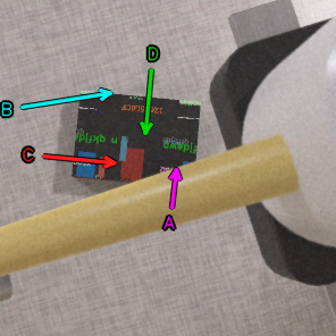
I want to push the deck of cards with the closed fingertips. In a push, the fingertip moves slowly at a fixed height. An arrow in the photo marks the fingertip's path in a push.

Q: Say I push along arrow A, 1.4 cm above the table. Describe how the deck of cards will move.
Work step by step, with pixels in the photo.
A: The push goes from (172, 207) to (176, 169).
In the photo, it goes mostly up.
The center of mass is at (135, 140).
The push's line passes right of the center of mass.
Pushing up, right of the center of mass, turns it counterclockwise.
Answer: It slides, and turns counterclockwise by about 20° (seen from above).
